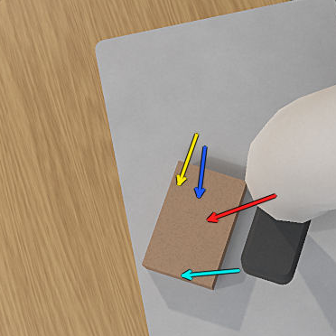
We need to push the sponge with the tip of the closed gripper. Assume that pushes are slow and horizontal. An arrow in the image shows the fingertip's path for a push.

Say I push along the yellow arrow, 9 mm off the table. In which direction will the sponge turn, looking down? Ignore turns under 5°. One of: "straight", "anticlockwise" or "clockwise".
anticlockwise

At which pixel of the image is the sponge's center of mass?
(196, 225)

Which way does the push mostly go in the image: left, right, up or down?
down

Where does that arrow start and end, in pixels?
From (196, 134) to (179, 184)
